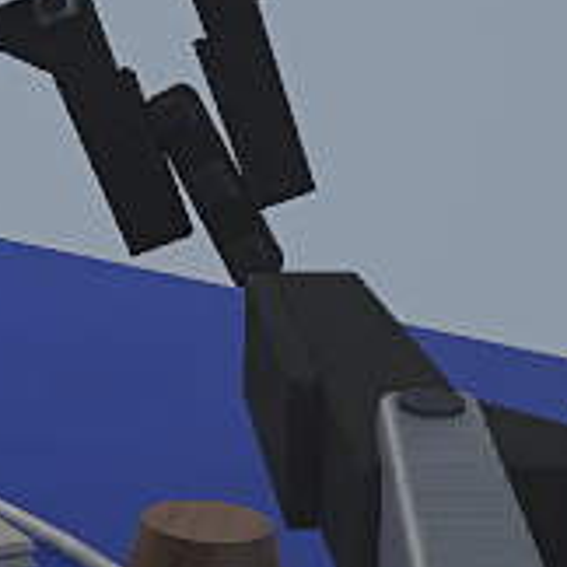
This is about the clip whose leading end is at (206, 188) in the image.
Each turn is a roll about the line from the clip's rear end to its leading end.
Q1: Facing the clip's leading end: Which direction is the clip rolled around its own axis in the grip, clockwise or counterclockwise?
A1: Counterclockwise
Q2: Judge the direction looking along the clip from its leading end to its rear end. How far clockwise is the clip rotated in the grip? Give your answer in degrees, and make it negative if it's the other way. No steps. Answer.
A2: -7
